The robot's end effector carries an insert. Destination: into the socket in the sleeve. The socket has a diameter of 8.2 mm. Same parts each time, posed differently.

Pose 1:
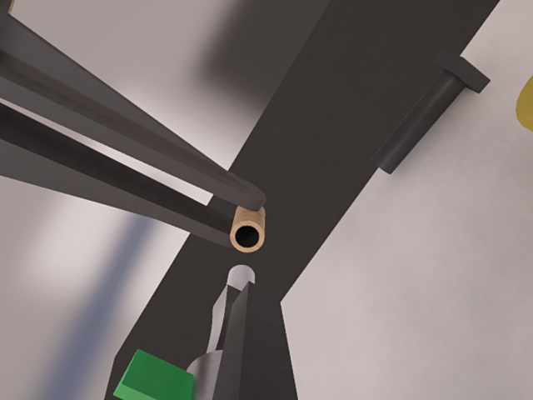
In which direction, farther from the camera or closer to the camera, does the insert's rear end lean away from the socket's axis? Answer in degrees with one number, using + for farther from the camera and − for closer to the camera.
0

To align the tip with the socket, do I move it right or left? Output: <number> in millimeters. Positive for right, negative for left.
0.0

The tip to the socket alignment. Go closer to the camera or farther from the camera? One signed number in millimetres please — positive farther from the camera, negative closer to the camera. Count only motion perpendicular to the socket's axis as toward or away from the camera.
0.0

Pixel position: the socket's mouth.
(247, 236)

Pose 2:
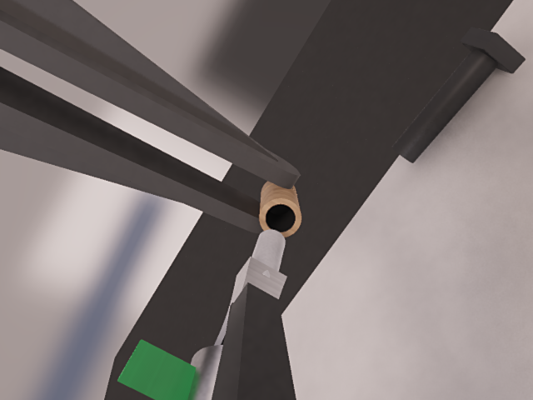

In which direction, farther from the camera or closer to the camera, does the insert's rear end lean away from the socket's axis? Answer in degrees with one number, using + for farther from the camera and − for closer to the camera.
13

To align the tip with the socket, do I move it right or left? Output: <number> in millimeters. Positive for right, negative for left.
2.5

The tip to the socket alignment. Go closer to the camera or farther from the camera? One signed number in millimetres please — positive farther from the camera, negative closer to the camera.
-3.5

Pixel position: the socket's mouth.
(280, 218)

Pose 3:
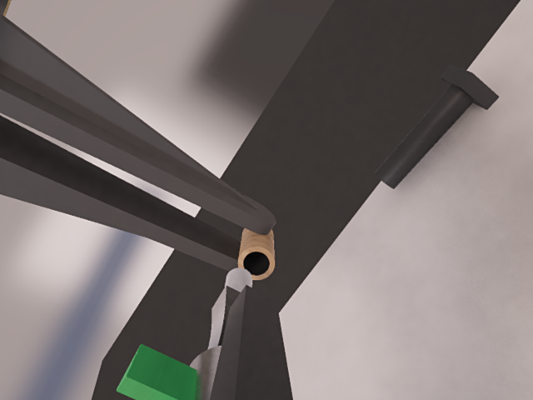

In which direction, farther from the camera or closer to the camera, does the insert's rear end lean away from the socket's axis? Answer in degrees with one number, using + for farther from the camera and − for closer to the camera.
-2

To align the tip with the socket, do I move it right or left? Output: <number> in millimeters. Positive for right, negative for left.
4.6

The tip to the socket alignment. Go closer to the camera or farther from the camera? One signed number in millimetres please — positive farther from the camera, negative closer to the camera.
2.4

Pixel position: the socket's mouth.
(256, 263)

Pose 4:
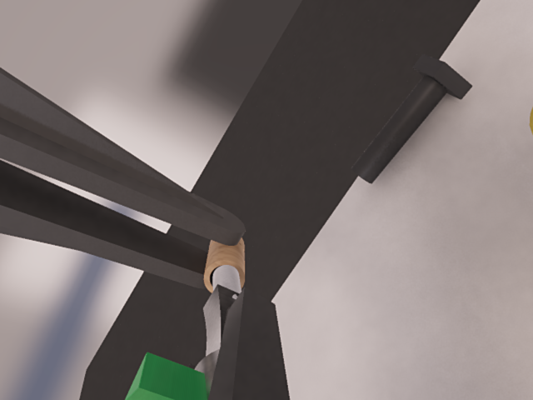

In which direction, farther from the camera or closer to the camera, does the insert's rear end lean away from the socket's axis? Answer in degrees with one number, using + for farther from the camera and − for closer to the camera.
-1

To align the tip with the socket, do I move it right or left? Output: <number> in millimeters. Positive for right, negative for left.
-0.4

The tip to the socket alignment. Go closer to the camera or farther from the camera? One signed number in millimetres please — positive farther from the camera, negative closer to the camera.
2.4

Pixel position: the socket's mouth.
(224, 278)

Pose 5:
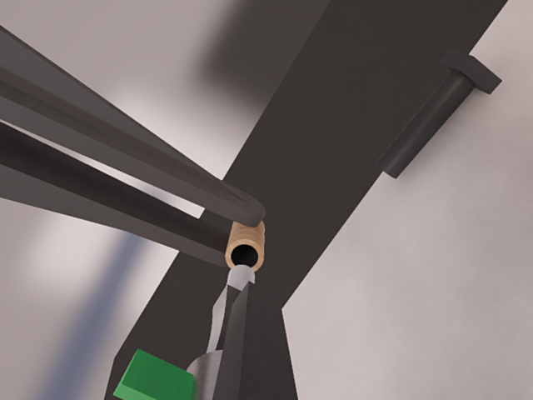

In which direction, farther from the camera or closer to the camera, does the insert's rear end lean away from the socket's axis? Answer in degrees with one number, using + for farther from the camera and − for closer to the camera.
0

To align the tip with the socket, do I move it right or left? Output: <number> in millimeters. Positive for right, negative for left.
0.0

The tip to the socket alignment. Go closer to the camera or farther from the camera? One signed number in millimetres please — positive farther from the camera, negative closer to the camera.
-0.2

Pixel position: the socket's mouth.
(244, 256)

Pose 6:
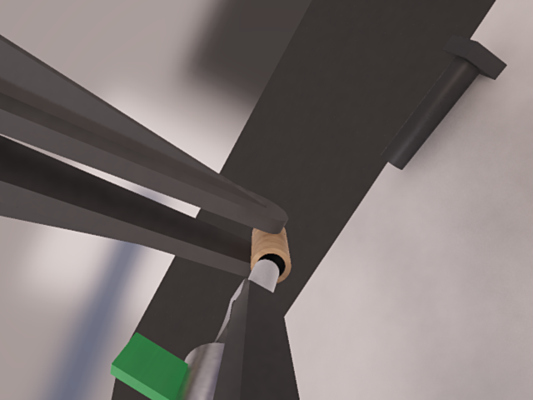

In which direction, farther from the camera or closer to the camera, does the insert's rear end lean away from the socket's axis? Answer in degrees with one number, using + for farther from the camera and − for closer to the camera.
-1

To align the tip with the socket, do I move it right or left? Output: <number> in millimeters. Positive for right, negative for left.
1.4

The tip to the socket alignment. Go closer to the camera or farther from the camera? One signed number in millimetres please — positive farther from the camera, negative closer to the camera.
2.2

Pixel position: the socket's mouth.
(270, 266)

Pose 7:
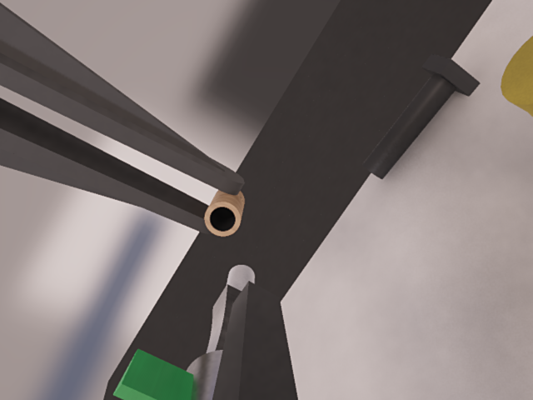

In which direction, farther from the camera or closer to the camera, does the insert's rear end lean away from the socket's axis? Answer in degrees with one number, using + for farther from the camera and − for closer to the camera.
3

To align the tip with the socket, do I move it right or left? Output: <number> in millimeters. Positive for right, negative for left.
-9.5

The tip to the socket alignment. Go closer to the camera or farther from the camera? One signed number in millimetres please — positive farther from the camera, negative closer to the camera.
-7.3

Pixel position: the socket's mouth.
(222, 219)

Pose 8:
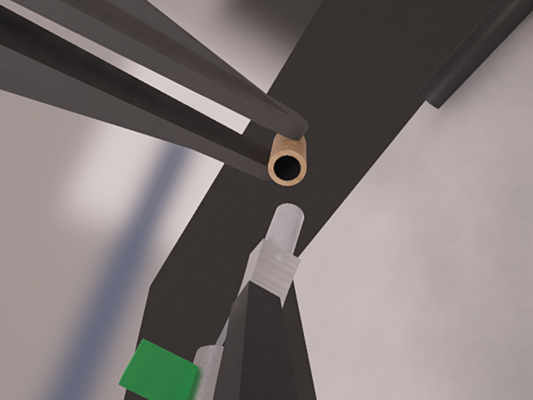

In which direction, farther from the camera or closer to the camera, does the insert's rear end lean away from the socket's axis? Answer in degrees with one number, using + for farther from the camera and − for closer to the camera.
18

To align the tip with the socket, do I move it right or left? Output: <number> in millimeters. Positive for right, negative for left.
-1.8

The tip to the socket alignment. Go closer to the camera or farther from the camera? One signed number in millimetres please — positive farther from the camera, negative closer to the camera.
-1.9

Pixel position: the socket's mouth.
(287, 168)
